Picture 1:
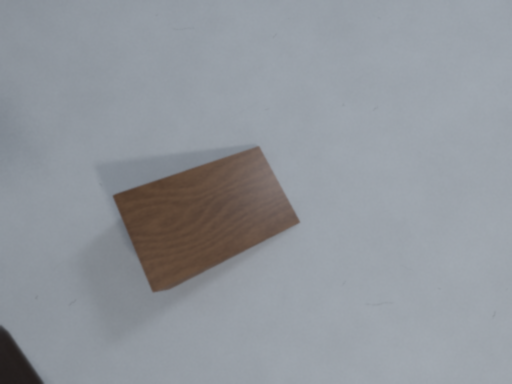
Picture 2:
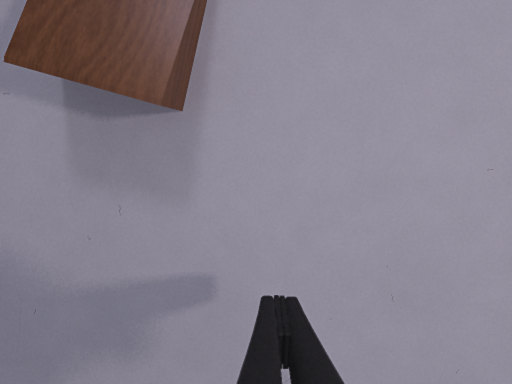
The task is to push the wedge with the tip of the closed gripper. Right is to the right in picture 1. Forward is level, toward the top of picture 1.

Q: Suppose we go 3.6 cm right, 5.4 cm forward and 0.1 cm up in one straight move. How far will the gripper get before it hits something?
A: All the way
